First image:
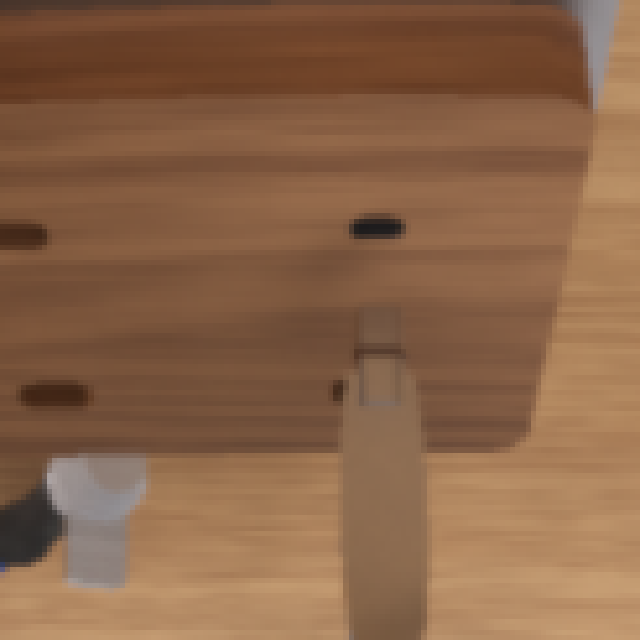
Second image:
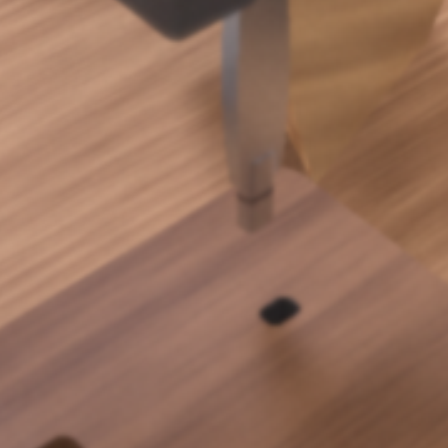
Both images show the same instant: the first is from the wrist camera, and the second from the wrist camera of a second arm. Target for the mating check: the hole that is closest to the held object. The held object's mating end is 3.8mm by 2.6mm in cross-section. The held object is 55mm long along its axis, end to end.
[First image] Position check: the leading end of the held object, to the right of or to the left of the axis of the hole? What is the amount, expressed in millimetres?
0 mm
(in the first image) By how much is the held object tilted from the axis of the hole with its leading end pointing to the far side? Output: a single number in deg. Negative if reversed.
0
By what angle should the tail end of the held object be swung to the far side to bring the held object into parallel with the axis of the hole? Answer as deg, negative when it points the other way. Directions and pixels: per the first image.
0
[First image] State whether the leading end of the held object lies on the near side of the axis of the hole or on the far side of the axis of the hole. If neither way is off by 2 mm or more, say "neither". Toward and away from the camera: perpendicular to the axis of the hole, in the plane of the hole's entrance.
Near side
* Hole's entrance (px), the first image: (376, 228)
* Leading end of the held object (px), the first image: (378, 312)
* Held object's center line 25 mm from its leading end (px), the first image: (386, 614)
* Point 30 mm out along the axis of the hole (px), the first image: (387, 567)
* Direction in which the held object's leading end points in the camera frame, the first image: [0.00, -0.95, 0.33]
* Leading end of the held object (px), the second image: (255, 220)
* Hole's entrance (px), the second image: (279, 310)
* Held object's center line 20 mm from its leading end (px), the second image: (255, 50)
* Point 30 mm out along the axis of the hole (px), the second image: (285, 71)
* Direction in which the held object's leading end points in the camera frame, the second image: [0.01, 0.54, 0.84]
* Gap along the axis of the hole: 10 mm
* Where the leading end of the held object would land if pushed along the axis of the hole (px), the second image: (254, 293)
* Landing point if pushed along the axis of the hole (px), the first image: (374, 203)
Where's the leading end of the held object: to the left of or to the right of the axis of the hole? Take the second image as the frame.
Left
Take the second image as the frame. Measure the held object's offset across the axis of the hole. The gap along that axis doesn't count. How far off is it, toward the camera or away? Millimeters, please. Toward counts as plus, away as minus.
-2 mm
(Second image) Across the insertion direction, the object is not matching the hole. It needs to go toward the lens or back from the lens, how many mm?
Toward the lens, 2 mm.
